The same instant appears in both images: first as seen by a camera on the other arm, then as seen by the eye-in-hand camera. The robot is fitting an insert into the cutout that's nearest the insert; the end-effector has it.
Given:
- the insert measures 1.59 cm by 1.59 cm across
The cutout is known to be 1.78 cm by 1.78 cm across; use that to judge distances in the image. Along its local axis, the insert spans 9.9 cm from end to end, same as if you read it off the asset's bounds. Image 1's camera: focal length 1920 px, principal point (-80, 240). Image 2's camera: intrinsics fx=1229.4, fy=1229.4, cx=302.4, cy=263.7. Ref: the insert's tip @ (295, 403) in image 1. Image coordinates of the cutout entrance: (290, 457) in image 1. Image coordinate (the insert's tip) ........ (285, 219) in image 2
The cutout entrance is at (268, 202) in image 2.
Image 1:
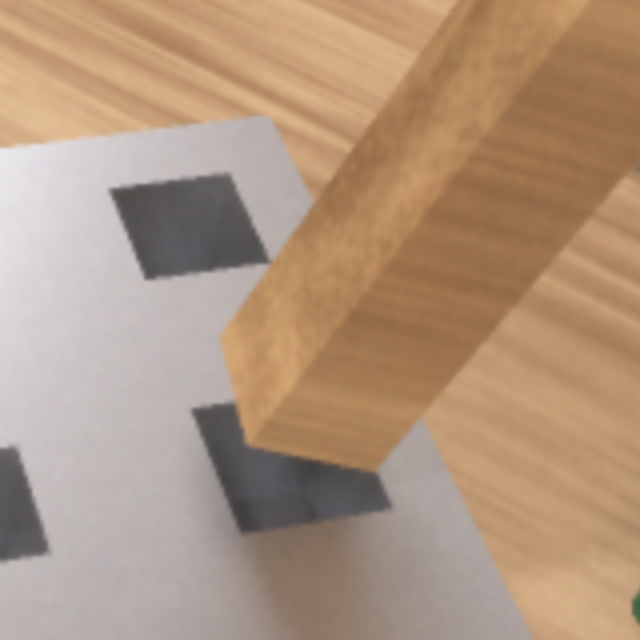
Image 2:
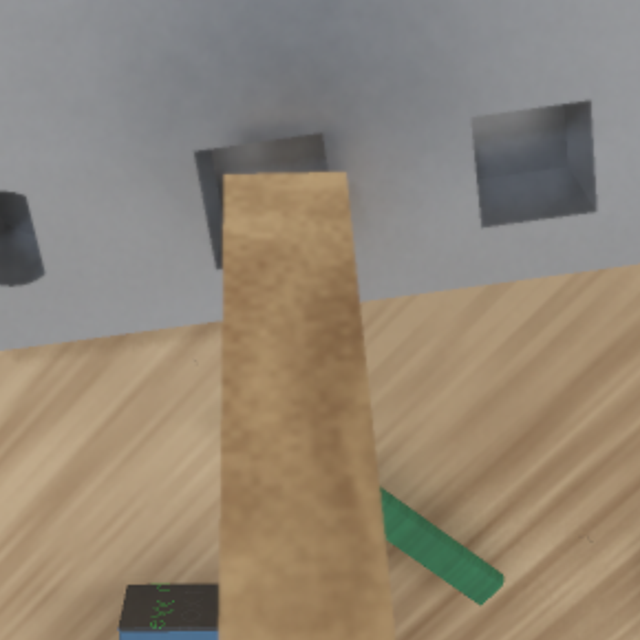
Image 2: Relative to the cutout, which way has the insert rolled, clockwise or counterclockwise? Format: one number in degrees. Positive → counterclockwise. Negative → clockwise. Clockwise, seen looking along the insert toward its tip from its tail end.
-8
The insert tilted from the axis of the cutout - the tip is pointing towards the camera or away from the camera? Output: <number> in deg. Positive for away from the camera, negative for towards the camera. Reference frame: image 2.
-20
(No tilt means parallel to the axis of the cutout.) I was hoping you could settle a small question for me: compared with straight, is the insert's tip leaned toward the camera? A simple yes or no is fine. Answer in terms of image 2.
Yes
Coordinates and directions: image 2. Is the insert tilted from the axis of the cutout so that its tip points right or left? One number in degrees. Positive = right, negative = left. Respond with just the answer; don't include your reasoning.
-3
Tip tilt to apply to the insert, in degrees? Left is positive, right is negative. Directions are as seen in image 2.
-3°
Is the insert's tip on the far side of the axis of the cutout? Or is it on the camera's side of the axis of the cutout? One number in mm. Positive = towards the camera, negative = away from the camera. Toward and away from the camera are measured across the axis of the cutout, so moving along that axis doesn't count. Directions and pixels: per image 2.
0.1
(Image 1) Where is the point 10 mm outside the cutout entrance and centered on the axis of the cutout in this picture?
(305, 401)
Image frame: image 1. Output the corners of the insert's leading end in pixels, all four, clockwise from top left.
(219, 336), (340, 364), (374, 472), (247, 445)
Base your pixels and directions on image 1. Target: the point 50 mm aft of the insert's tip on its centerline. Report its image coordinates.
(556, 67)
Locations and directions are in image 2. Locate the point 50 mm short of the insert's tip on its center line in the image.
(299, 532)
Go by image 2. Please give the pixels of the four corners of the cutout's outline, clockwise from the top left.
(193, 151), (322, 132), (340, 252), (216, 269)
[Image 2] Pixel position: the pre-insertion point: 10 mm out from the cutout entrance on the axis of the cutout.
(266, 228)
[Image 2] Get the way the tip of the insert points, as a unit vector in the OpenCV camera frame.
[-0.04, -0.68, 0.73]
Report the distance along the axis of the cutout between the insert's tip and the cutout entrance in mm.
6.6 mm
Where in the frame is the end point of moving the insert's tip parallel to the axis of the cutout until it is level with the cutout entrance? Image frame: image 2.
(285, 202)
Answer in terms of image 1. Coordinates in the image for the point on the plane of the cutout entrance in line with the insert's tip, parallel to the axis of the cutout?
(285, 440)
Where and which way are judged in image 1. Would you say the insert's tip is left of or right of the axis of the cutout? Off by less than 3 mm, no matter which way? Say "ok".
ok
